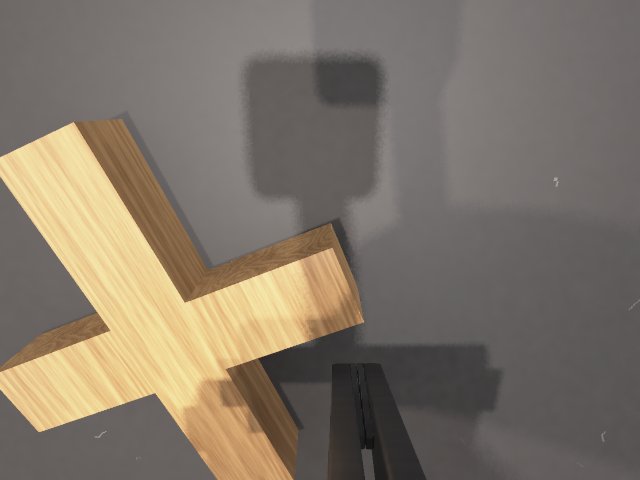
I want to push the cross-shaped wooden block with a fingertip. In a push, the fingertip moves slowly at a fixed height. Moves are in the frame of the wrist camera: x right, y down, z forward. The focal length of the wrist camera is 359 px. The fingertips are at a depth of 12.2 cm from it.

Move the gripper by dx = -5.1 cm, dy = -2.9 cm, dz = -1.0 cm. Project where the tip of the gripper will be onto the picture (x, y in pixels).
(196, 285)

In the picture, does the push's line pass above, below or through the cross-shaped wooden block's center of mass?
Above it

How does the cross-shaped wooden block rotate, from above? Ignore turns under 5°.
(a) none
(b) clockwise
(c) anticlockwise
c
